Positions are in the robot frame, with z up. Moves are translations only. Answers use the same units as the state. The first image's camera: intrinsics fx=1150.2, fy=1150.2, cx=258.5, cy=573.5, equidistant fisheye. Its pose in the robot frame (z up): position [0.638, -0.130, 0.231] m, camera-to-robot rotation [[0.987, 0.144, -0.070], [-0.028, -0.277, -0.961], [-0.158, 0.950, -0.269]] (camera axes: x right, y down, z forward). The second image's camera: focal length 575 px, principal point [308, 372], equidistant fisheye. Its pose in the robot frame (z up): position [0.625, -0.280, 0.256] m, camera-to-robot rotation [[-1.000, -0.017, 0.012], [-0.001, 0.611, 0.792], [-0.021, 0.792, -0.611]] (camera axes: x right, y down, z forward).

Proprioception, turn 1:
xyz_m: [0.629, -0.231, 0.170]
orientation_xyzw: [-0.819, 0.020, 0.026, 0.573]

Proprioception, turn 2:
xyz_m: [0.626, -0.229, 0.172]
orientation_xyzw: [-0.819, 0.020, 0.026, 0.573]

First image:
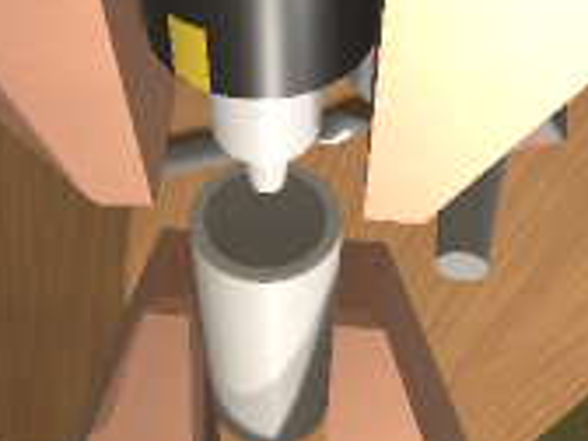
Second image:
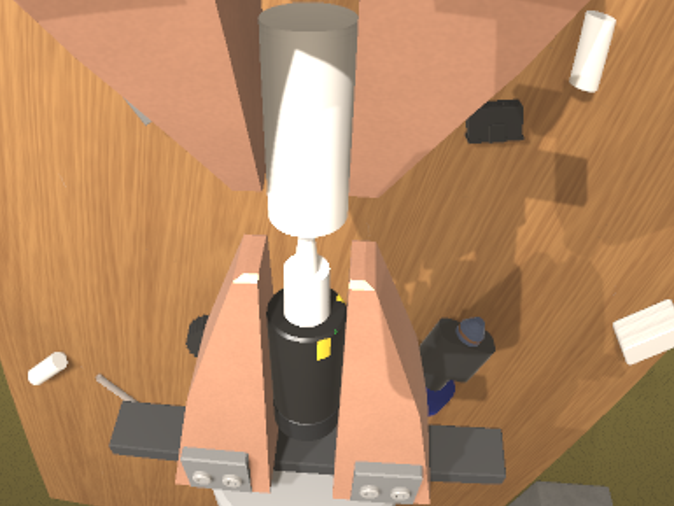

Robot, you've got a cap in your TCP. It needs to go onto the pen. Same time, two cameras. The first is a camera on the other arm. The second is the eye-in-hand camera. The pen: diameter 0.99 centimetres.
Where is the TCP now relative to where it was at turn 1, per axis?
[-0.003, 0.002, 0.002]
